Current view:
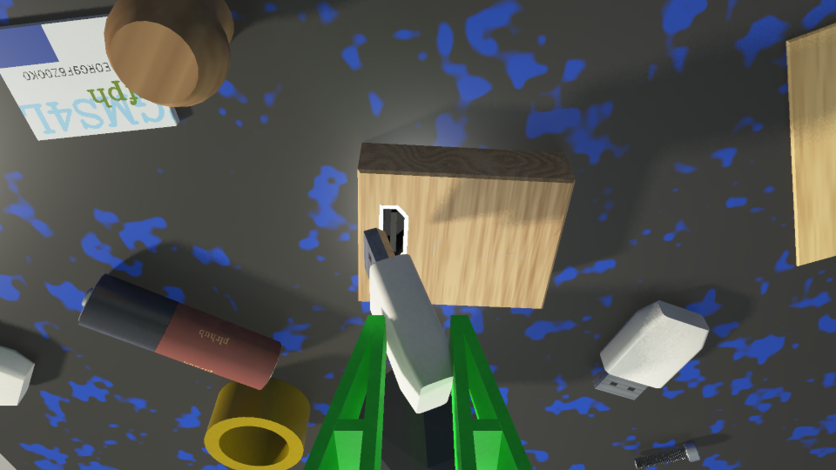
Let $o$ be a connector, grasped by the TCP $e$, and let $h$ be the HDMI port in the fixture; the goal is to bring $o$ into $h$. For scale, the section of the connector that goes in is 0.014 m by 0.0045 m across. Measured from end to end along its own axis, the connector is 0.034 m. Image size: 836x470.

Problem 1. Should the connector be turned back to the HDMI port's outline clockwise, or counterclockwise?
clockwise
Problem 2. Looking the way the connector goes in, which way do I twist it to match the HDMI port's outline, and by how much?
Clockwise, 3°
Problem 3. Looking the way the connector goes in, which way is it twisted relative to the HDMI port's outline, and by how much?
Counterclockwise, 3°
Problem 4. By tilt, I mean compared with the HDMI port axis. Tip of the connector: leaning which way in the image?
Left
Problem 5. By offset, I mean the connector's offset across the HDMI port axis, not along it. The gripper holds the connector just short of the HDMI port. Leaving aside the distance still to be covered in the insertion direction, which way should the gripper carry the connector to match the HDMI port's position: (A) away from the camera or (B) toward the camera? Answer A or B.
A
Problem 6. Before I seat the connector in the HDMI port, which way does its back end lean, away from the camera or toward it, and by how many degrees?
Away from the camera, by 18 degrees.
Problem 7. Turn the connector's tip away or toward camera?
away
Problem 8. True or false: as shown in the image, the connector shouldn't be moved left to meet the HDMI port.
True
